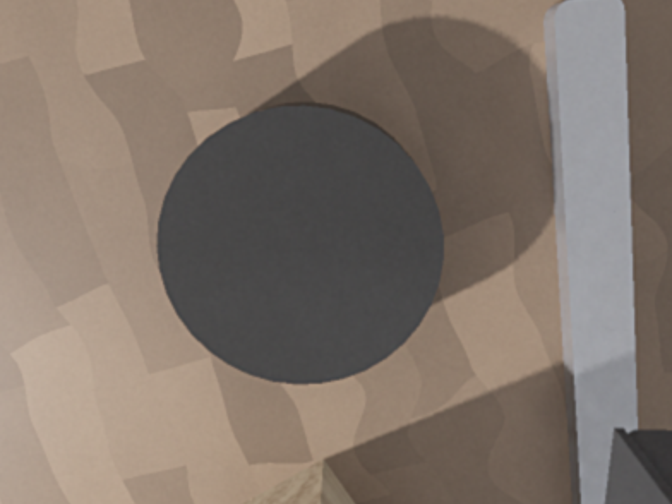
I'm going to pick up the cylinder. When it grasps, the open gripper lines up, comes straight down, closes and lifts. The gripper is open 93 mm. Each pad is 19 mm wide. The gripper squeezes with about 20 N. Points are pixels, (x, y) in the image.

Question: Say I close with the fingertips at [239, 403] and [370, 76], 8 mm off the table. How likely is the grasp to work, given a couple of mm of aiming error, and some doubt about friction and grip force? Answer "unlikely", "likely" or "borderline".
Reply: likely
